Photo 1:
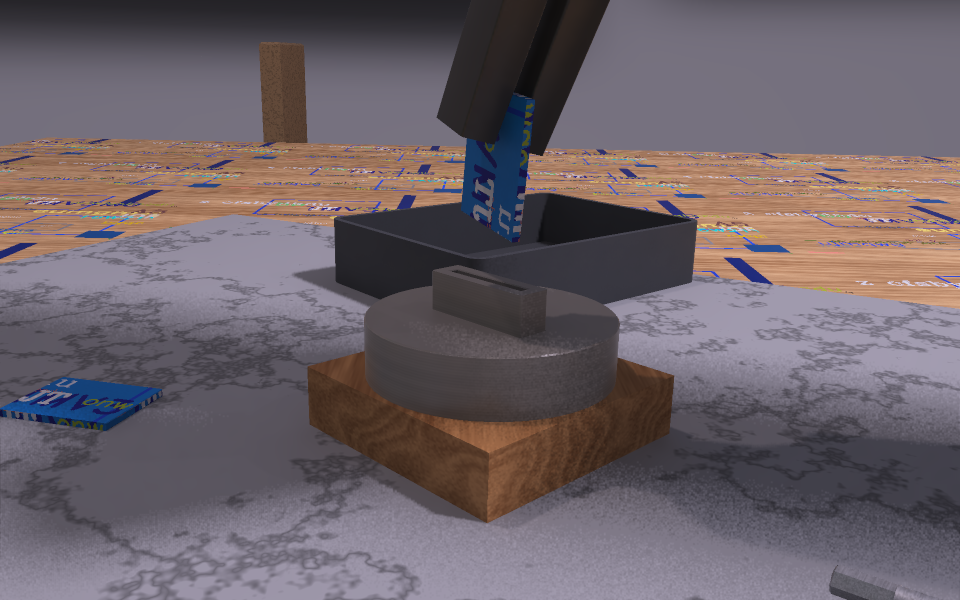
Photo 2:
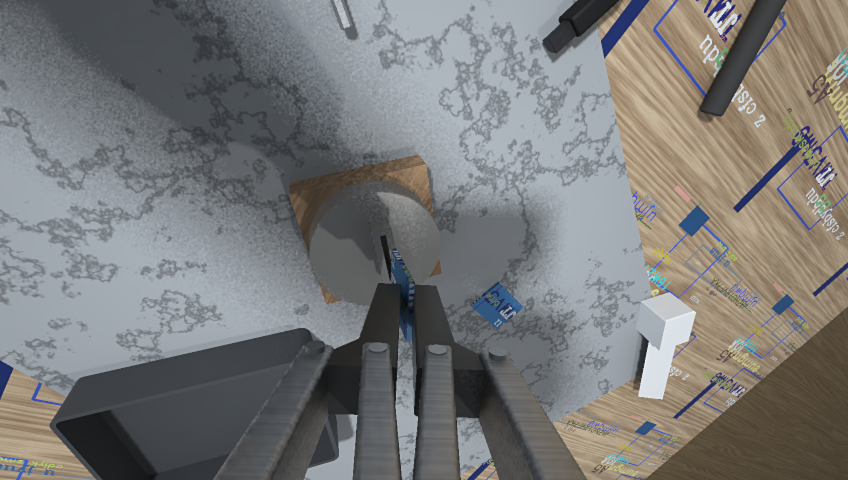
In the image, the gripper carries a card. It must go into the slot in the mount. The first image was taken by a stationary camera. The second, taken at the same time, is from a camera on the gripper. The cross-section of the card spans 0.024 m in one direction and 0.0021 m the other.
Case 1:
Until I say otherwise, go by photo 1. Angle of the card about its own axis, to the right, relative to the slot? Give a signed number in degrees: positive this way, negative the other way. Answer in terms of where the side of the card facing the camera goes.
-14
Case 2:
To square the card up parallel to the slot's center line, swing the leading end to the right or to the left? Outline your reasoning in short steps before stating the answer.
Leading end at [488, 225]
20 mm back along its center line: [496, 142]
If it were straight, that would be at [490, 140]
The difference has a component of 5.9 px to the right
At about 4.37 px/mm, that's 5.9 / 4.37 = 1.4 mm
Its tail end leans asin(1.4 / 20) = 4° that way, so its leading end points to the left
Final answer: right
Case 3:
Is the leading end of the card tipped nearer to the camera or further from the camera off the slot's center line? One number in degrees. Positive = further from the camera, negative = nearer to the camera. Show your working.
If it were straight, the card would be seen about 79° from end-on
It's seen about 72° from end-on
Its tail end leans 79 - 72 = 7° nearer to the camera, so its leading end points further from the camera
Final answer: 7
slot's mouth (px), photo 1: [487, 279]
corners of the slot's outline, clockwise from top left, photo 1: [449, 270], [457, 269], [528, 288], [521, 290]
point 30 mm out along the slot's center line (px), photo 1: [490, 153]
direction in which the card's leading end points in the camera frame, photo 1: [-0.09, 0.92, 0.39]
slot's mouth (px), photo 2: [387, 258]
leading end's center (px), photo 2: [393, 274]
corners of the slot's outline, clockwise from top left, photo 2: [379, 236], [385, 235], [395, 279], [389, 280]
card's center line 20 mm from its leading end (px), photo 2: [403, 296]
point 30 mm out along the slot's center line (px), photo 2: [400, 297]
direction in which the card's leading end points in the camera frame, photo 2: [-0.26, -0.35, 0.90]
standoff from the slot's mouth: 13.1 mm
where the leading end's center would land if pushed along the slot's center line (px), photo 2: [387, 258]
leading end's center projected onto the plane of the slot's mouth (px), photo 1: [487, 279]
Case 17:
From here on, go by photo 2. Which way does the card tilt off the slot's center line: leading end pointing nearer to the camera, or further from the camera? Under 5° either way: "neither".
further
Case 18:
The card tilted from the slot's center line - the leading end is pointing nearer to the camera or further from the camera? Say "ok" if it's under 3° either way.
further
